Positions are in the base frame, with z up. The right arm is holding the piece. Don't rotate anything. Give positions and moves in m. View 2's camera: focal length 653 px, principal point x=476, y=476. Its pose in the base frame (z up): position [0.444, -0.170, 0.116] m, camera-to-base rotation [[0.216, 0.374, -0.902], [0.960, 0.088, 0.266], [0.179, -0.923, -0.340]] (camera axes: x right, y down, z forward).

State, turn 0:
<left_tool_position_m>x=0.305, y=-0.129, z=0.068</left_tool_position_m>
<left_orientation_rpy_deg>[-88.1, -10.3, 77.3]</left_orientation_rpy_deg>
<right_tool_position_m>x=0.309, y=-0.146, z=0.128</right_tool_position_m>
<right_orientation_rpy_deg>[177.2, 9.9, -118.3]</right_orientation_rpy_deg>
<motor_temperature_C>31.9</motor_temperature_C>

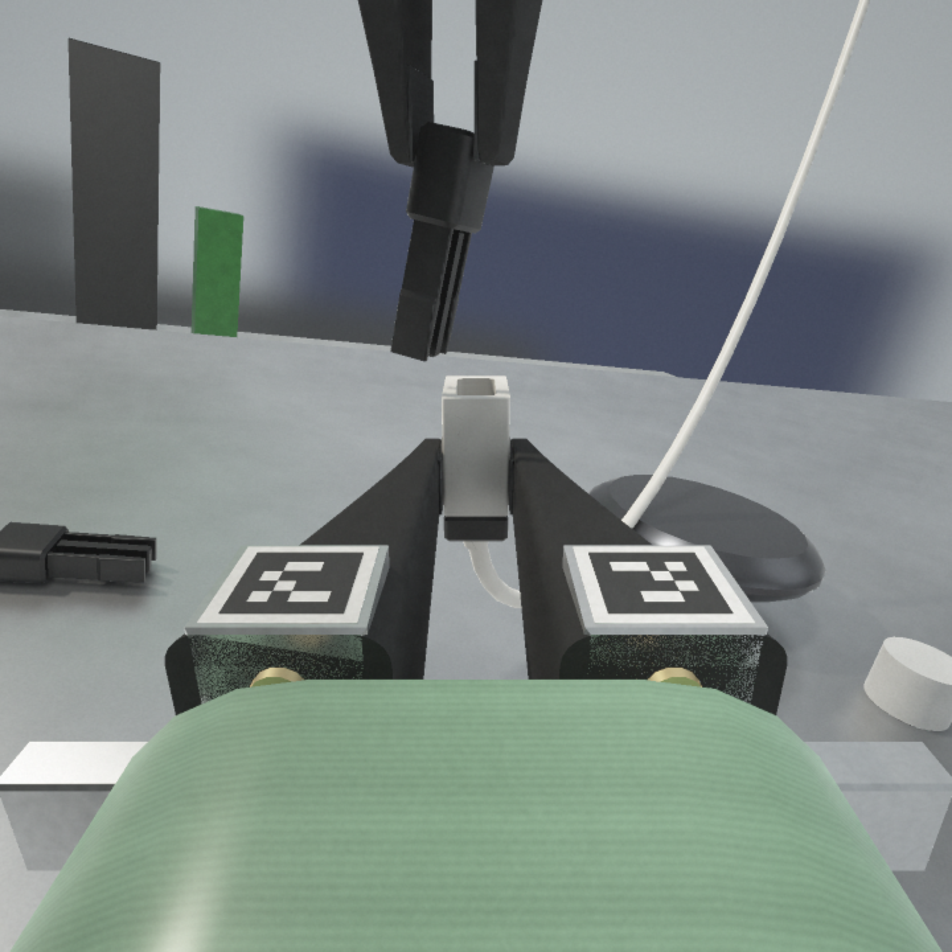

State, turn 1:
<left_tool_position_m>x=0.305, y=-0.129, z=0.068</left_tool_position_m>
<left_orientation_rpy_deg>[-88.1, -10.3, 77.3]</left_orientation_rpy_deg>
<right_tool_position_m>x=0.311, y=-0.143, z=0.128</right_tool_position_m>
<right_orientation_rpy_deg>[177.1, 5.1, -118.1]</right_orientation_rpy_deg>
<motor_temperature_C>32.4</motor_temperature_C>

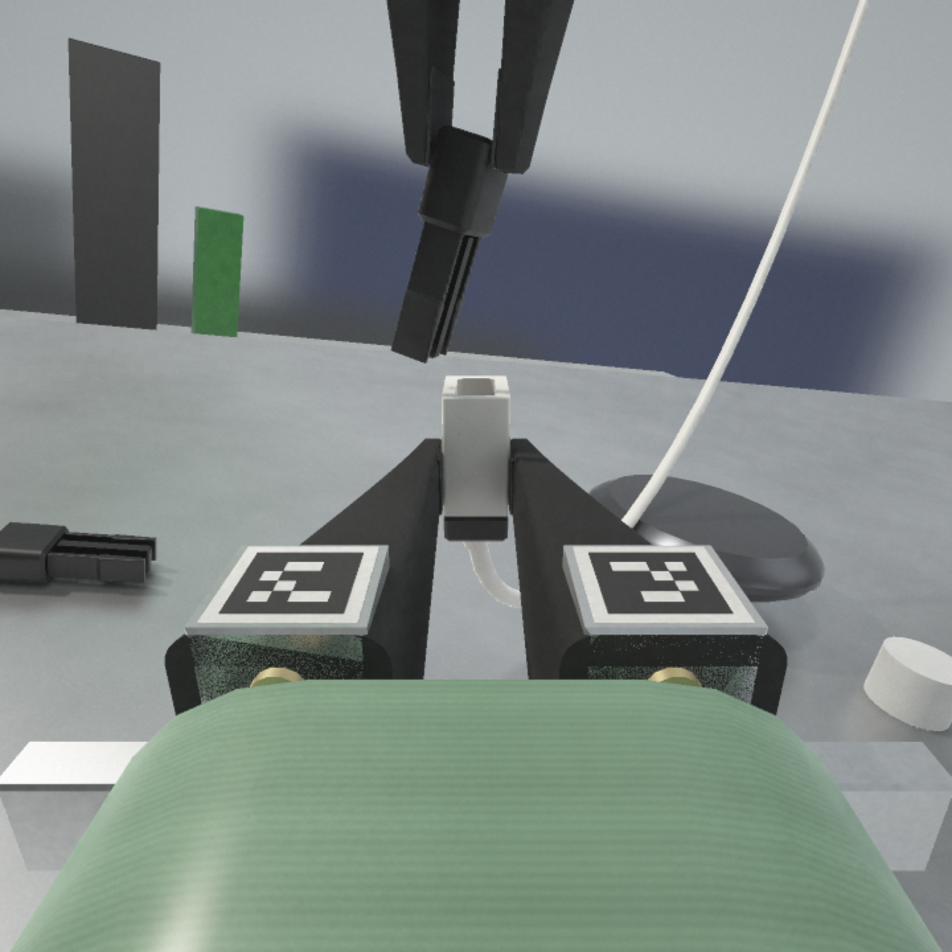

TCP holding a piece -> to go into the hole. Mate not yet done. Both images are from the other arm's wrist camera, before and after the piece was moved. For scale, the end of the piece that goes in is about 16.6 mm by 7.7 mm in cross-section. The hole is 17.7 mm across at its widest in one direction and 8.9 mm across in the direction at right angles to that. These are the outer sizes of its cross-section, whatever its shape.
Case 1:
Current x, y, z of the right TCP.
x=0.311, y=-0.143, z=0.128
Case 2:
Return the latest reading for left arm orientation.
[-88.1, -10.3, 77.3]
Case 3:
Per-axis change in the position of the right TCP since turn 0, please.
x=0.002, y=0.003, z=0.000
